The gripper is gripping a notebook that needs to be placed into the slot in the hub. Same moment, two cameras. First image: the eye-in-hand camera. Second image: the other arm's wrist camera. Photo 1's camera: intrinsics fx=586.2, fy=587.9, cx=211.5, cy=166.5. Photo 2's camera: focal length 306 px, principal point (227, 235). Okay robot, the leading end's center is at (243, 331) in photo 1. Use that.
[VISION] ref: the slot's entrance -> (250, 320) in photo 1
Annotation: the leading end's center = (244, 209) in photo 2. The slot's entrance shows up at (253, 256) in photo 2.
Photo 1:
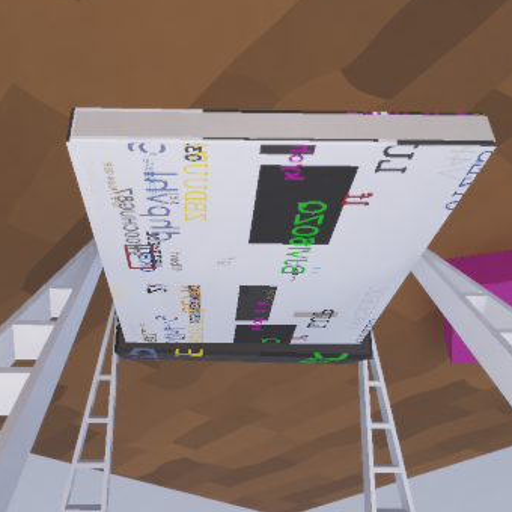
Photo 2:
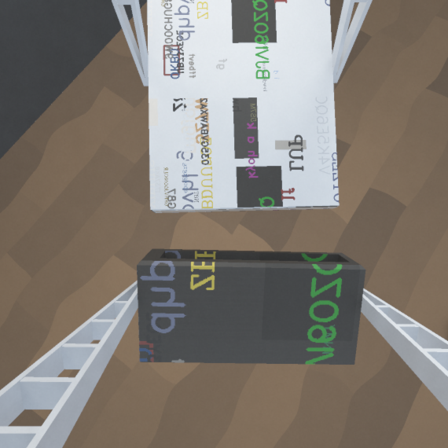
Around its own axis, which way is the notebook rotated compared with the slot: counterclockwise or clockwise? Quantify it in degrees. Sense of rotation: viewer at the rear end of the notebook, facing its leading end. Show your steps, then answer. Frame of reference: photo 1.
Across its leading end, its midline runs from (127, 330) to (358, 332)
Matched to the slot, that would run from (127, 329) to (358, 333)
So it's rolled about 1° counterclockwise
=> counterclockwise, 1°

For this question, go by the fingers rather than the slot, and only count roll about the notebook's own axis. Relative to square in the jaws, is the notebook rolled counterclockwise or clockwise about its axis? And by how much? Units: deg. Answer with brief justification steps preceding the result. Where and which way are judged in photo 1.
Across its leading end, its midline runs from (127, 330) to (358, 332)
Square in the fingers, that would run from (127, 329) to (358, 333)
So it's rolled about 1° counterclockwise
=> counterclockwise, 1°

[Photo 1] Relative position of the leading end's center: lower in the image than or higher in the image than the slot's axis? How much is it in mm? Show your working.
Leading end at (243, 331), slot at (250, 320)
Gap along the axis ≈ 20.0 mm
Pushed straight in, it lands at (236, 337)
Its miss has a component of 17.0 px toward the bottom of the picture
Scale that way ≈ 3.04 px/mm
Offset = 17.0 / 3.04 = 5.6 mm
=> lower, 5.6 mm

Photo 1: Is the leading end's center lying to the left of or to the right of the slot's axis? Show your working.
Leading end at (243, 331), slot at (250, 320)
Gap along the axis ≈ 20.0 mm
Pushed straight in, it lands at (236, 337)
Its miss has a component of 15.0 px left
Scale that way ≈ 2.92 px/mm
Offset = 15.0 / 2.92 = 5.1 mm
=> left

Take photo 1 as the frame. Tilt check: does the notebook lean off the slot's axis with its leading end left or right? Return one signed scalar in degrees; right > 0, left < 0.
3

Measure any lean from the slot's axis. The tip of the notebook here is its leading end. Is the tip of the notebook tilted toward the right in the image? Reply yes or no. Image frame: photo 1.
yes

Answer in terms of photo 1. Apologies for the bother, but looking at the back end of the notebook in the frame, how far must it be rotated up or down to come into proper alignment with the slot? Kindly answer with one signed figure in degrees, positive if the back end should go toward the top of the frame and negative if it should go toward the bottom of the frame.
-14°
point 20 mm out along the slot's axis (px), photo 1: (259, 313)
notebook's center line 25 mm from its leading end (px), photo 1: (248, 299)
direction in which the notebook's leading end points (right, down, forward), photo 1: [-0.02, 0.57, 0.82]
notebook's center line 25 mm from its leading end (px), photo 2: (242, 146)
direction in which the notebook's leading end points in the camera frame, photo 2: [0.03, 1.00, -0.05]
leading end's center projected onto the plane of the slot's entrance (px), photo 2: (242, 259)

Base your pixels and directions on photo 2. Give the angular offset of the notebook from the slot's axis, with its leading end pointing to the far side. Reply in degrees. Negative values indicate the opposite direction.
-14

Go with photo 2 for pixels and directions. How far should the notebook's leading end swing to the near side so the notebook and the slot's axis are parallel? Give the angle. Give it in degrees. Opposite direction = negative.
-14
